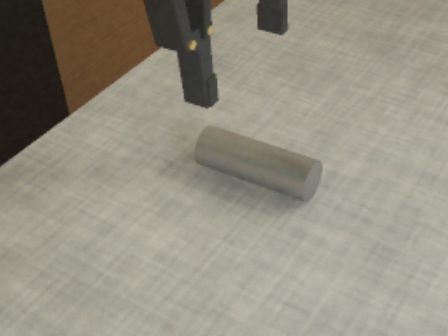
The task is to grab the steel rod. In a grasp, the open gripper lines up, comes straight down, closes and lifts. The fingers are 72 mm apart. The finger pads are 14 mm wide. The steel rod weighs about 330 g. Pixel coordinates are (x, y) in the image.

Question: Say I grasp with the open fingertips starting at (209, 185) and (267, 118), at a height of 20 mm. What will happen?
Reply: It slips out of the fingers as they lift.
